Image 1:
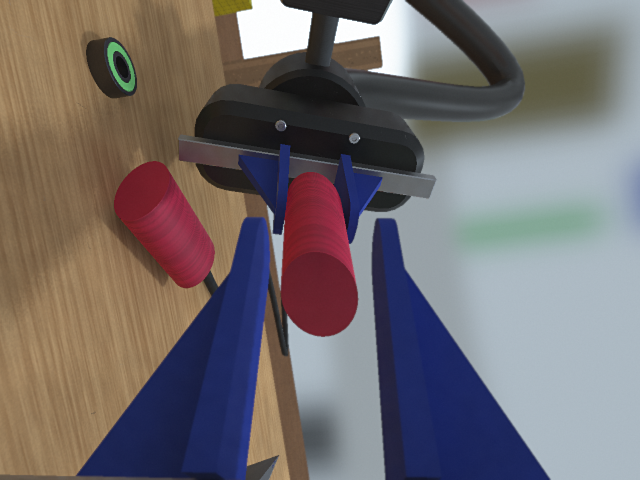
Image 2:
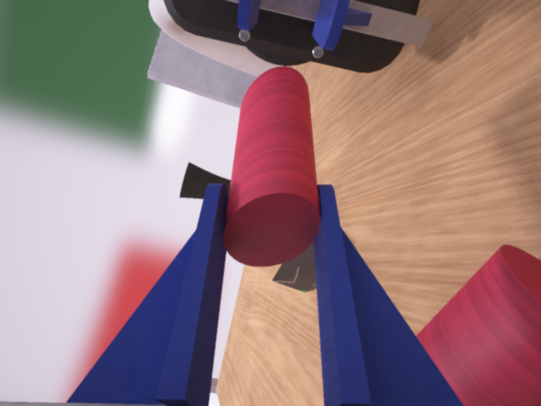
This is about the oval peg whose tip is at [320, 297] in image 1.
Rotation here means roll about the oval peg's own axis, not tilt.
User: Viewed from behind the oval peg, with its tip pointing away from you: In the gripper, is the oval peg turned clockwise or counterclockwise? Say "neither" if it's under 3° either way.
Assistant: clockwise
